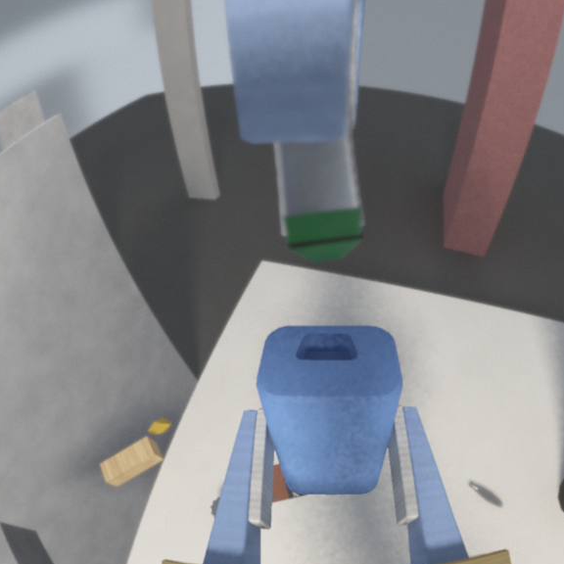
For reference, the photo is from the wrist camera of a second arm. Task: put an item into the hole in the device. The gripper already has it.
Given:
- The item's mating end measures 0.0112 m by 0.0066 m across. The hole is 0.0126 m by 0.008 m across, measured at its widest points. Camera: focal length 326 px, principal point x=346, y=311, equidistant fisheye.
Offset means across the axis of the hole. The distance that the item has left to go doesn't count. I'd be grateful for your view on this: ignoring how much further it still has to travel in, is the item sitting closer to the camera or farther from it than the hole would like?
closer
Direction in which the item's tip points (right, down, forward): [0.08, 0.83, 0.54]
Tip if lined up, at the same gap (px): x=325, y=249
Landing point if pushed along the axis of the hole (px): x=327, y=355
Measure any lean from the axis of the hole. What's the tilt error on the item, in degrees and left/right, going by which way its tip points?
6° right
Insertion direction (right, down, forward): [-0.03, 0.79, 0.61]
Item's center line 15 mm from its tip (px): x=315, y=164
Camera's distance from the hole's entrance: 6.8 cm
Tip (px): x=326, y=257
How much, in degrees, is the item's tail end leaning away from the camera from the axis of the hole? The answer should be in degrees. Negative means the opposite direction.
5
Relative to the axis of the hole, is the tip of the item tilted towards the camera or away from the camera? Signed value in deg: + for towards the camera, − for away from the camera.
5
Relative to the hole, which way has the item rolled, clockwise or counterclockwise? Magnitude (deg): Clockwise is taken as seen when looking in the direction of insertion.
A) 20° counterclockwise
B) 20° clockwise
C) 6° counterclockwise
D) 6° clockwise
C
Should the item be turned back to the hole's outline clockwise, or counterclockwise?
clockwise
